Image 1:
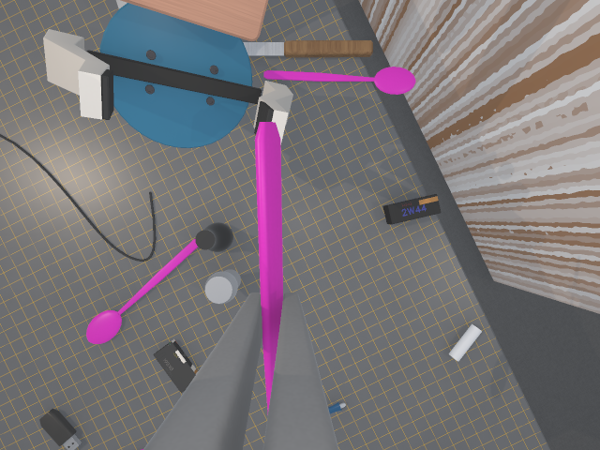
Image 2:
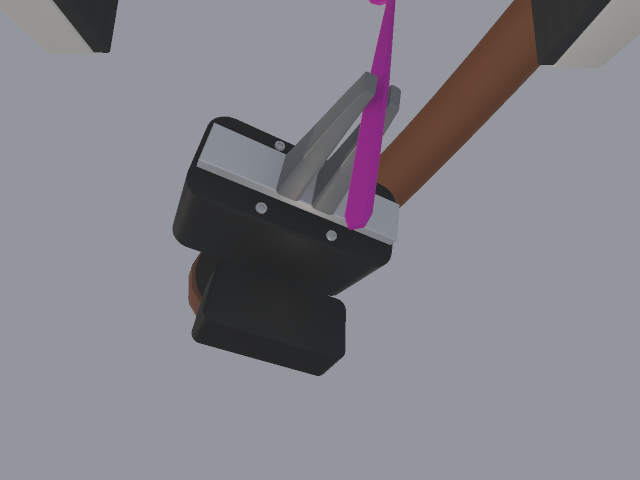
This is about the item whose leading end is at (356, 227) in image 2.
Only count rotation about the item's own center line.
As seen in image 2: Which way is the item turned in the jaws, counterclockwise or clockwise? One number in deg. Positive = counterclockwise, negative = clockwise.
-29

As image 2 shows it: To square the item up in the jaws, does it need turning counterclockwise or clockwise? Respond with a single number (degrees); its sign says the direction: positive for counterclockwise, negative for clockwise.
29

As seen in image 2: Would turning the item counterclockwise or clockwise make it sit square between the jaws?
counterclockwise
